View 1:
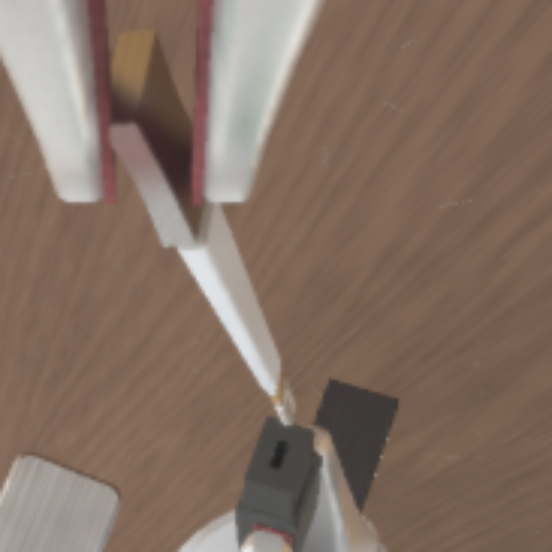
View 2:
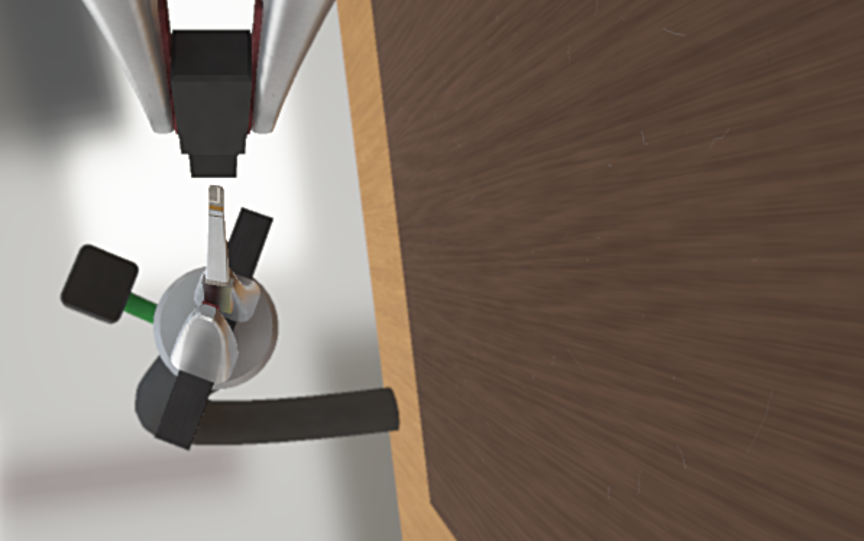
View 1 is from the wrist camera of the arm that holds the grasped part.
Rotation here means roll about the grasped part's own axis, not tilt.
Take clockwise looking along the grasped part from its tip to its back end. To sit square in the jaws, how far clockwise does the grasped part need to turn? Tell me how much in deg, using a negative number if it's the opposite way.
10
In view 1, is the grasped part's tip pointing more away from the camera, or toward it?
Away
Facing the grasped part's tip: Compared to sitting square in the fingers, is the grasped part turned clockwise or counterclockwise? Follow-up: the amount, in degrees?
Counterclockwise, 10 deg
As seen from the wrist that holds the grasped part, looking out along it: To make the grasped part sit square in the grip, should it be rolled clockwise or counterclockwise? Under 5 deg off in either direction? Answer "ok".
Counterclockwise
